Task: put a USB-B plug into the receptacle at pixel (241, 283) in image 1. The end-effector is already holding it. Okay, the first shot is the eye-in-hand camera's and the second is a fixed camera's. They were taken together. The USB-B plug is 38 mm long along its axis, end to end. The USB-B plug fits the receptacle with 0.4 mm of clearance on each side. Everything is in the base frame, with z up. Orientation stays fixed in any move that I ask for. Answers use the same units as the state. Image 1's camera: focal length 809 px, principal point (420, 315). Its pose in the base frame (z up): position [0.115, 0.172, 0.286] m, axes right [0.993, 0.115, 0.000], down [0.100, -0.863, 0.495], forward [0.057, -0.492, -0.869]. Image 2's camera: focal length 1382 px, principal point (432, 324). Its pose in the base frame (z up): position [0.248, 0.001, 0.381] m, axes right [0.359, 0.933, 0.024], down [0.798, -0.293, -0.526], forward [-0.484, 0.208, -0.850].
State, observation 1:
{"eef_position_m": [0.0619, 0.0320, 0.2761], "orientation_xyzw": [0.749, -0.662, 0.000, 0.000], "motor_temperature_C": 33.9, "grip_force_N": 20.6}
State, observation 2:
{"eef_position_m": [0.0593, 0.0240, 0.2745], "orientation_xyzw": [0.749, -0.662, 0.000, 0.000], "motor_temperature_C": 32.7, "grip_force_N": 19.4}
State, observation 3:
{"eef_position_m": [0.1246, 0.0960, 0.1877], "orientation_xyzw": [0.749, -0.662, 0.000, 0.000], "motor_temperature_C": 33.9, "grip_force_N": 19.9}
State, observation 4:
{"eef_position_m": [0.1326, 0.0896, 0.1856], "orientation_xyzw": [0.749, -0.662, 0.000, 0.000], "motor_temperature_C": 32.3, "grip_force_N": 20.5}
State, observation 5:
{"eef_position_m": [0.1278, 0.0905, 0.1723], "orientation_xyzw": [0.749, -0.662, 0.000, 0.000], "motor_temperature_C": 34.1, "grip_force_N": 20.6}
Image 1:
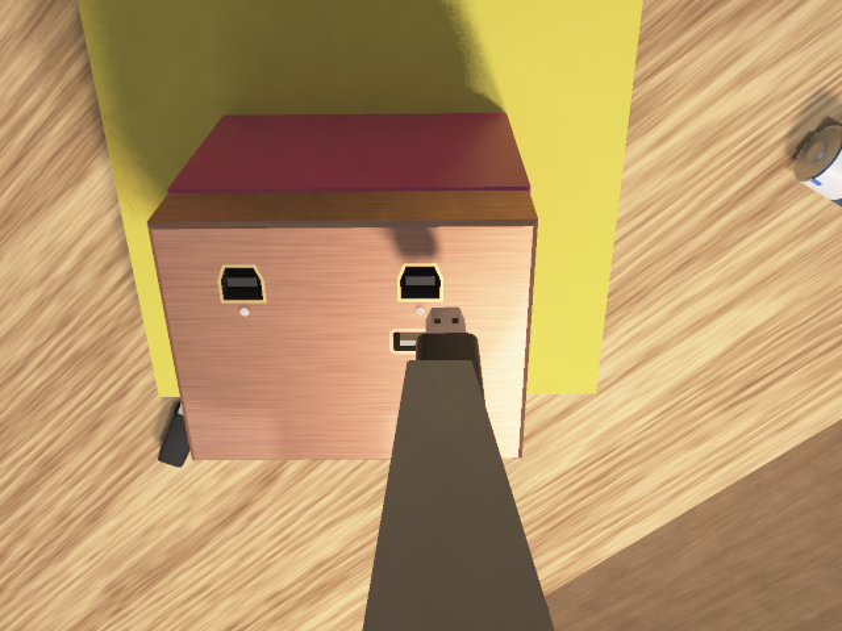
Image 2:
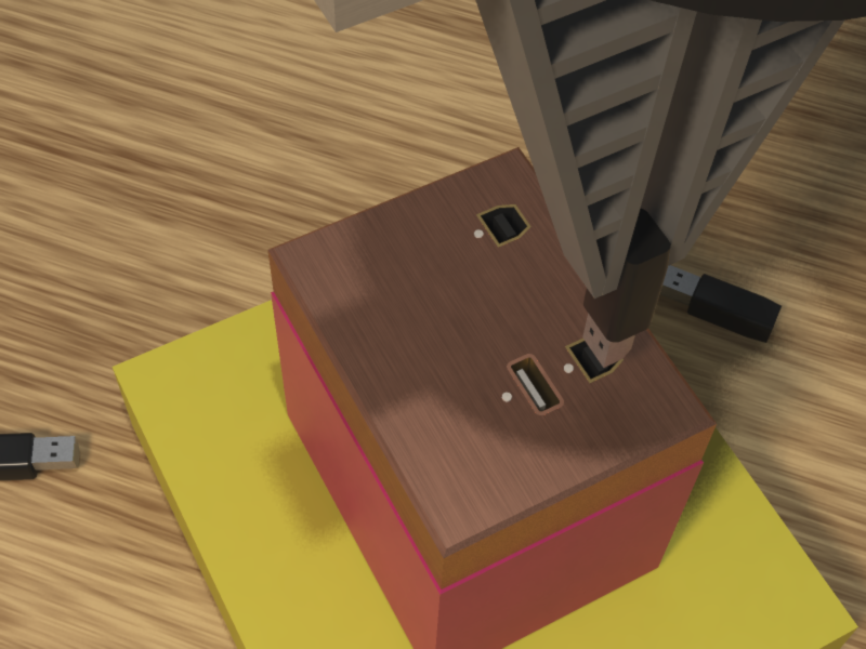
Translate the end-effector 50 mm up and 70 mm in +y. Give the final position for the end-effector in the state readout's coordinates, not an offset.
[0.1278, 0.1605, 0.2223]
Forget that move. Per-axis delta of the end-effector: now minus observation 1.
[0.0659, 0.0585, -0.1038]
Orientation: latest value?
[0.749, -0.662, 0.000, 0.000]
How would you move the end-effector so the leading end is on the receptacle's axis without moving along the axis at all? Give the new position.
[0.0839, 0.0873, 0.1723]
